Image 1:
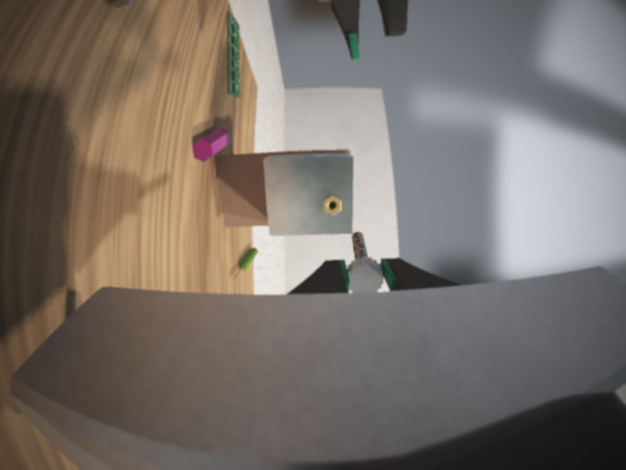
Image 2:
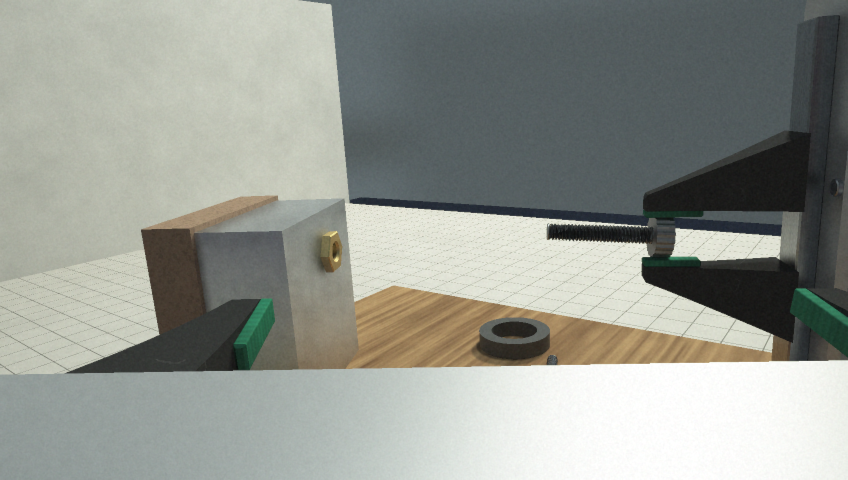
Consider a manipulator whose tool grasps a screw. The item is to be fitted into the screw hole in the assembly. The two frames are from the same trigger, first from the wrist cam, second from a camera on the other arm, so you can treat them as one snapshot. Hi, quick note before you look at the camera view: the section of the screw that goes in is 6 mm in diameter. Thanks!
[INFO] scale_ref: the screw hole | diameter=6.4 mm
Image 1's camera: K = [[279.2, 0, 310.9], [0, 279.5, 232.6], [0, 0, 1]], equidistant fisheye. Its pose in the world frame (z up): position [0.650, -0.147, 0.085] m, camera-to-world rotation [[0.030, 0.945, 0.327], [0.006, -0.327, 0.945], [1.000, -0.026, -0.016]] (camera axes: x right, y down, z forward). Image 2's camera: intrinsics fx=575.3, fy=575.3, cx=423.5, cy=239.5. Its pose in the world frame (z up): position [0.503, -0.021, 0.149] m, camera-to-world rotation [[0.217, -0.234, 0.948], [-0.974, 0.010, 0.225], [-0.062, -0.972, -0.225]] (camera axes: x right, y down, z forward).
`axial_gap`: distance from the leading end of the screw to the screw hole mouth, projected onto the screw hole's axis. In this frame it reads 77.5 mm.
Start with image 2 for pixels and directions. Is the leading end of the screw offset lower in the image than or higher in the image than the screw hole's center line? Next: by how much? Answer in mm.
6 mm higher

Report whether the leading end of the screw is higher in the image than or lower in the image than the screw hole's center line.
Higher

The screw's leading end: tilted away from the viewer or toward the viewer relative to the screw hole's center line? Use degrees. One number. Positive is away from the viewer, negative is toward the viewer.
-3

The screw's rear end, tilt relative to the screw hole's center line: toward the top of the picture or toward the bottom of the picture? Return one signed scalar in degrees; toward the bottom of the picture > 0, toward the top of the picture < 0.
3

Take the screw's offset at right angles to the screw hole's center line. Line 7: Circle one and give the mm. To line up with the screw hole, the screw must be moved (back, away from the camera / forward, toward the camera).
Back, away from the camera, 7 mm

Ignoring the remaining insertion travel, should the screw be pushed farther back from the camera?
Yes.
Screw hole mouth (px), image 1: x=332, y=205
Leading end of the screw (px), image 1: x=357, y=236
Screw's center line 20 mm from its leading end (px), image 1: x=360, y=255
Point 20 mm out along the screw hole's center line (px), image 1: x=334, y=213
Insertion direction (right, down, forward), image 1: [0.01, -0.36, 0.93]
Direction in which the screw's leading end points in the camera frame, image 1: [0.07, -0.40, 0.91]
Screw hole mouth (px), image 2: x=336, y=251
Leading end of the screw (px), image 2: x=547, y=231
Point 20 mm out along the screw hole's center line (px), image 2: x=387, y=250
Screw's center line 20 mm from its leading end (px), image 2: x=608, y=233
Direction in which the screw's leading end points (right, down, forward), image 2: [-0.99, -0.04, 0.13]
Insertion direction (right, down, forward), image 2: [-0.98, 0.02, 0.19]
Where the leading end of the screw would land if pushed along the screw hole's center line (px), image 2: x=328, y=236
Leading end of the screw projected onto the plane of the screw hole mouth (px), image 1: x=342, y=198

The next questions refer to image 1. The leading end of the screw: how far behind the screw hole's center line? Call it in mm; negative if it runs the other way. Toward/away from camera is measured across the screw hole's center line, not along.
-3
